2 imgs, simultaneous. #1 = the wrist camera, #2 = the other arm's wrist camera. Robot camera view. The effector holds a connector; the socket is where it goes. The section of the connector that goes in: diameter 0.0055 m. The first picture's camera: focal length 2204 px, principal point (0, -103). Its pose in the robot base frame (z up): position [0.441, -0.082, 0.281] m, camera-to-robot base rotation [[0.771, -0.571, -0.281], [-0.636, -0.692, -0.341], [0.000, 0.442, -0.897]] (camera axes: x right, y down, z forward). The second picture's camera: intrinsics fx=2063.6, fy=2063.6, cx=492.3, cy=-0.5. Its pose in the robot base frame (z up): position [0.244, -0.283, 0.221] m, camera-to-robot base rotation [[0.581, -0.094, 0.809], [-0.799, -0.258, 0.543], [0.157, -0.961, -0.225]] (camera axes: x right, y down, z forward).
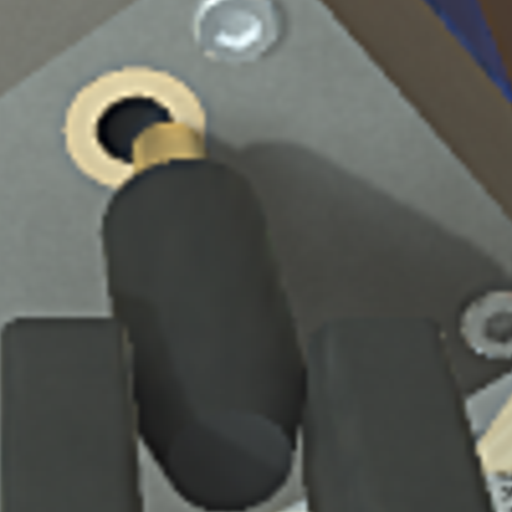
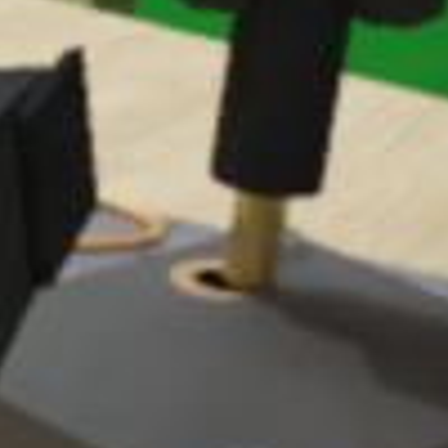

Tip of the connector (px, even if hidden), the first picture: (167, 148)
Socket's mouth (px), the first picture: (135, 129)
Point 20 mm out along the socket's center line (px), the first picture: (151, 292)
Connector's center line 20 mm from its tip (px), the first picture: (198, 304)
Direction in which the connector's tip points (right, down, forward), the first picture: [-0.03, -0.41, 0.91]
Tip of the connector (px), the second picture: (248, 285)
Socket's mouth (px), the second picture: (221, 280)
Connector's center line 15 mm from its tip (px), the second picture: (272, 142)
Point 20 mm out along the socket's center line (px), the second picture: (247, 90)
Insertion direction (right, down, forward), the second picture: [-0.16, 0.96, 0.23]
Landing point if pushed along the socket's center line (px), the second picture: (247, 287)
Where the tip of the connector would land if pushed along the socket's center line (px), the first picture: (167, 146)
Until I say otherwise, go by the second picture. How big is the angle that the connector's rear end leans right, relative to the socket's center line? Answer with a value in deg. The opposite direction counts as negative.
1
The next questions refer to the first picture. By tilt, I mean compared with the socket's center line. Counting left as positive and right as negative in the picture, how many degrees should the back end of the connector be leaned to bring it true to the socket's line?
2°
